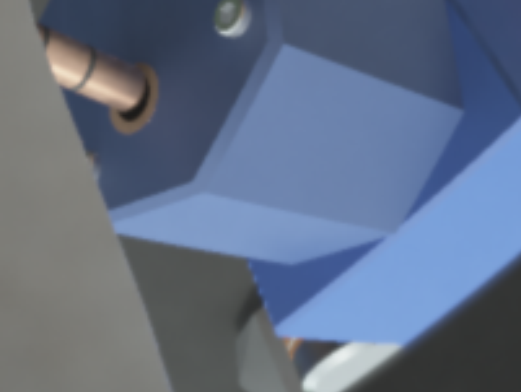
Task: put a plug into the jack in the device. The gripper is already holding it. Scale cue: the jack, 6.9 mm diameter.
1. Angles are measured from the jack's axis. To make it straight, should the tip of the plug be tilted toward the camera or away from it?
The tip should be tilted 8° away from the camera.
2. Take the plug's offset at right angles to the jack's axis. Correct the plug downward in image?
Yes
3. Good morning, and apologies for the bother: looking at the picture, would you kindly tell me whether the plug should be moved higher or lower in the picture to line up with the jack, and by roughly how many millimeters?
Lower, by 1.0 mm
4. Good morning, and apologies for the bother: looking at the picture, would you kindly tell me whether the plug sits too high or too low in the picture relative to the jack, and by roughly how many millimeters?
Too high, by 1.0 mm
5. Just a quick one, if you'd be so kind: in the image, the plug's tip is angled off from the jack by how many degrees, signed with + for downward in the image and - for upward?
+5°
